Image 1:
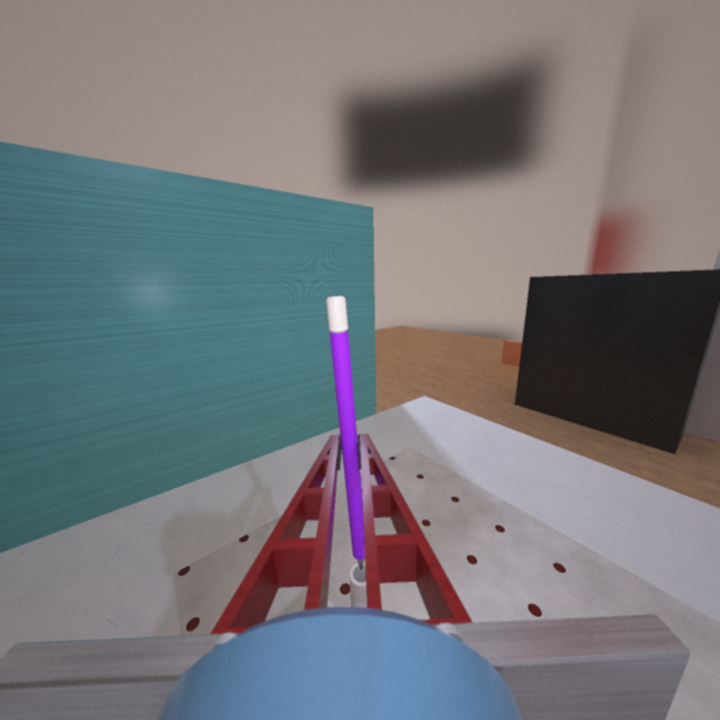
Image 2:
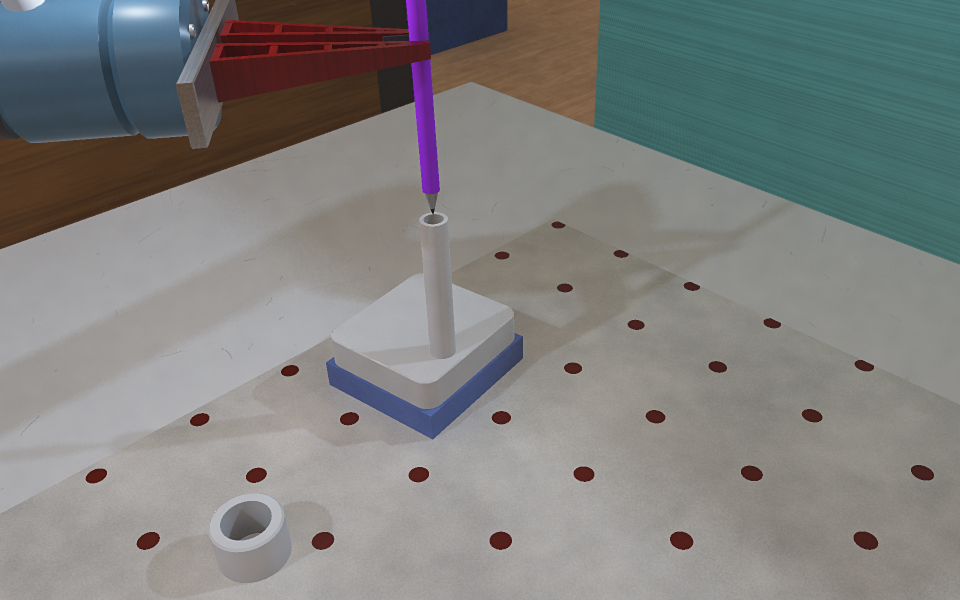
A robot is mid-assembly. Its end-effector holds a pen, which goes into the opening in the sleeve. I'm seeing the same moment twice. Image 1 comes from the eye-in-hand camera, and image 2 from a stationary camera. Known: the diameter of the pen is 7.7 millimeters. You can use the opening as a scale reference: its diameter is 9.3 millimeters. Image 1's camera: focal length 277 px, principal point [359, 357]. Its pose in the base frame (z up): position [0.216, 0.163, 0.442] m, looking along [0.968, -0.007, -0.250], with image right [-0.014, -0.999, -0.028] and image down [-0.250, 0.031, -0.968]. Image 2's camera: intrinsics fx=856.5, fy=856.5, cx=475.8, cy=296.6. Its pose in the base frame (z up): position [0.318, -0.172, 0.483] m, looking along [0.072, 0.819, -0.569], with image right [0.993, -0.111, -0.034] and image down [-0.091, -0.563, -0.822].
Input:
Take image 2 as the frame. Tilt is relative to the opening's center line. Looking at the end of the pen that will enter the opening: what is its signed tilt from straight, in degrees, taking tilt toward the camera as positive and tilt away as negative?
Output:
3°
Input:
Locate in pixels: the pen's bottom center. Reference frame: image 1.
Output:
[361, 569]
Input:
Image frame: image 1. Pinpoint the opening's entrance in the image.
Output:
[361, 573]
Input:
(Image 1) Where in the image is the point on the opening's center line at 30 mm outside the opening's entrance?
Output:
[360, 527]
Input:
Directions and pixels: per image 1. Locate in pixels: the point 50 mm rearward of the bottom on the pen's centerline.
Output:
[353, 490]
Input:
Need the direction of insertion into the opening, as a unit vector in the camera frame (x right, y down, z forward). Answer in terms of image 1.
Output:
[0.03, 0.97, 0.25]
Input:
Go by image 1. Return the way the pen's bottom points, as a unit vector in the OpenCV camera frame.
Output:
[0.07, 0.96, 0.26]
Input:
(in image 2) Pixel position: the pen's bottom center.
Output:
[433, 213]
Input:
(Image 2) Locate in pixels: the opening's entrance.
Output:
[433, 219]
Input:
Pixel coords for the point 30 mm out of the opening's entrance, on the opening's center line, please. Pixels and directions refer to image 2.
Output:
[429, 158]
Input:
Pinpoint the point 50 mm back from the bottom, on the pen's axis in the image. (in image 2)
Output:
[424, 105]
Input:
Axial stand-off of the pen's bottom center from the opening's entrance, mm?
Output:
2.9 mm
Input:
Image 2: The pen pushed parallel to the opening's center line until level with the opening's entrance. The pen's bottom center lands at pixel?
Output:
[433, 219]
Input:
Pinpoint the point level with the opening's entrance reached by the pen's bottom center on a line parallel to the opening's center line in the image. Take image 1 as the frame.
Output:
[361, 573]
